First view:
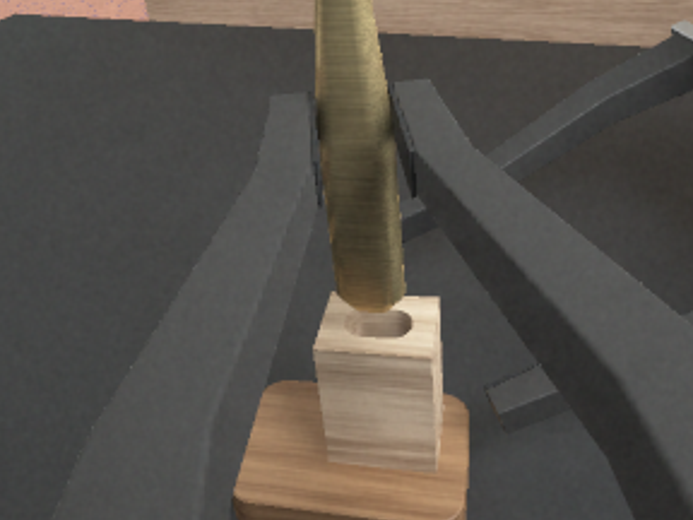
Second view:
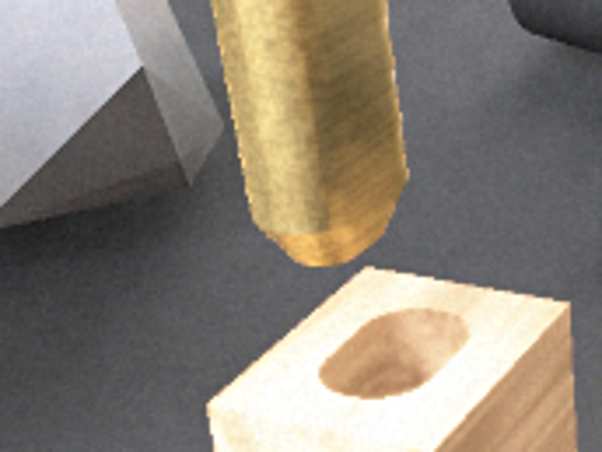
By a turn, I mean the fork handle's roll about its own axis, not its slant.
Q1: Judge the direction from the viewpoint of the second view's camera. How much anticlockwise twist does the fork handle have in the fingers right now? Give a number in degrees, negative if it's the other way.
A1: -18
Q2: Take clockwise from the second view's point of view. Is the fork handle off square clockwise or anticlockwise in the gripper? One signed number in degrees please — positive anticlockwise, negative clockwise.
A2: -18
